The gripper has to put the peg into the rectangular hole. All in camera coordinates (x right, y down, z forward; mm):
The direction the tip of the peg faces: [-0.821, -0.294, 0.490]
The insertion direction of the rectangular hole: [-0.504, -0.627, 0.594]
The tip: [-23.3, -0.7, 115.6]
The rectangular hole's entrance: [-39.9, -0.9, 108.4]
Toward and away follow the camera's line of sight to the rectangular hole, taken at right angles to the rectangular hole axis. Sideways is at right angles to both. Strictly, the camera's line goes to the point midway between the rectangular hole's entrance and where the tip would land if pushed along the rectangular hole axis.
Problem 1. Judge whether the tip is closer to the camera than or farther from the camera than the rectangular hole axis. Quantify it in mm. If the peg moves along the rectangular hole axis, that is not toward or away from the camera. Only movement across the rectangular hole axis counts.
Farther, 7.8 mm
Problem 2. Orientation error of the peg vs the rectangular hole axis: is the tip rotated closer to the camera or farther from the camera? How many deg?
Farther, 6°
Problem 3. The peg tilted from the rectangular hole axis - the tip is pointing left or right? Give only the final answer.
Left
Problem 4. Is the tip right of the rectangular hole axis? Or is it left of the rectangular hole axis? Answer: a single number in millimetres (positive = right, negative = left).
15.8
